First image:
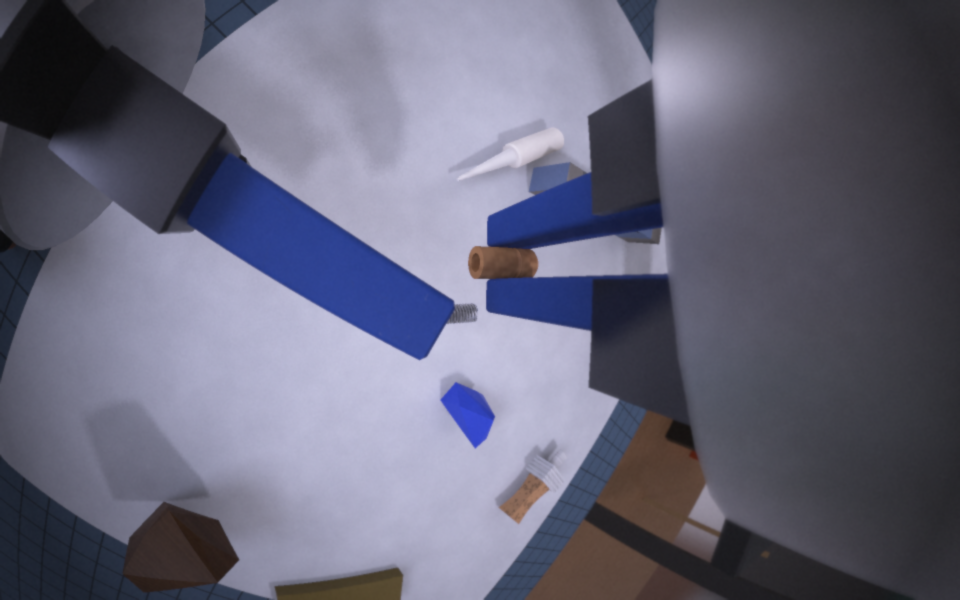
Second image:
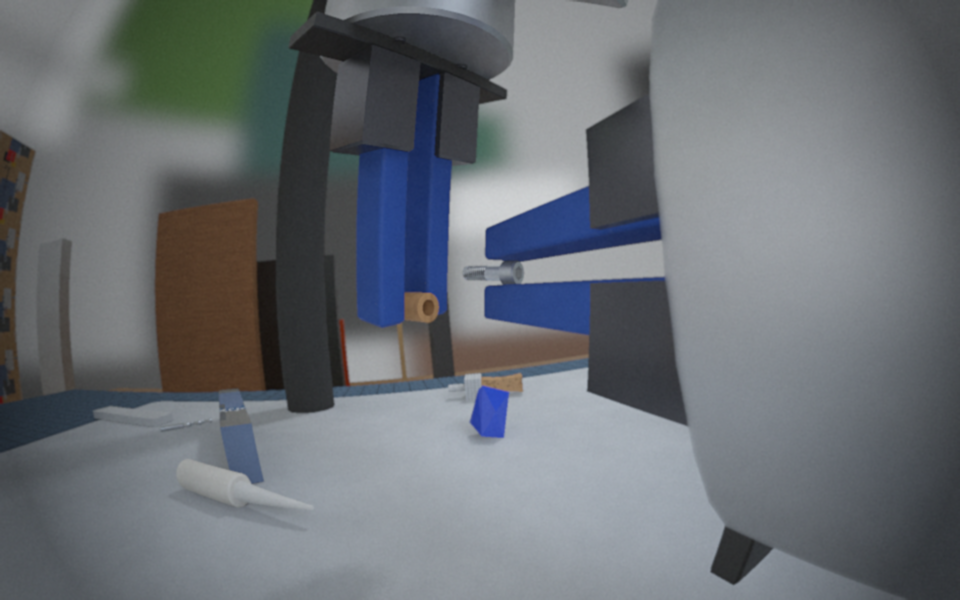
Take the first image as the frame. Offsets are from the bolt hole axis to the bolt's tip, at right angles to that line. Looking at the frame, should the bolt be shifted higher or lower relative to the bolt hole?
Higher

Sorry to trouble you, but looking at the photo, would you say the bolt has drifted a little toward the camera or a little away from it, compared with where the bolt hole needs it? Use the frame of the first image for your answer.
toward
